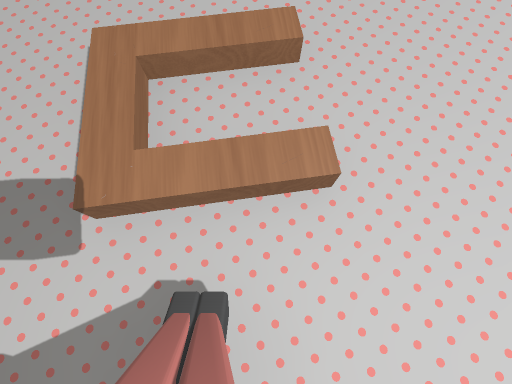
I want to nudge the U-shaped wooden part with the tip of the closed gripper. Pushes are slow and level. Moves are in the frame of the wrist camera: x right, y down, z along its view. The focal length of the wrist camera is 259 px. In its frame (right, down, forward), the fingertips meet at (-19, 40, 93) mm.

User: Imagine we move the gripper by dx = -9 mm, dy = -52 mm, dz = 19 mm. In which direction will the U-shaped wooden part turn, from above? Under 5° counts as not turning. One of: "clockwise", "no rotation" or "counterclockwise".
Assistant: no rotation

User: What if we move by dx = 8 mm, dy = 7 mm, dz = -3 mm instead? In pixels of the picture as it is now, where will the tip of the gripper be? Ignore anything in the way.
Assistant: (222, 326)

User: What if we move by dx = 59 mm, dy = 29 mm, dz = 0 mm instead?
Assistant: (365, 383)

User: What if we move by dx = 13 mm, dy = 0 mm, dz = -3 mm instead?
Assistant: (238, 306)
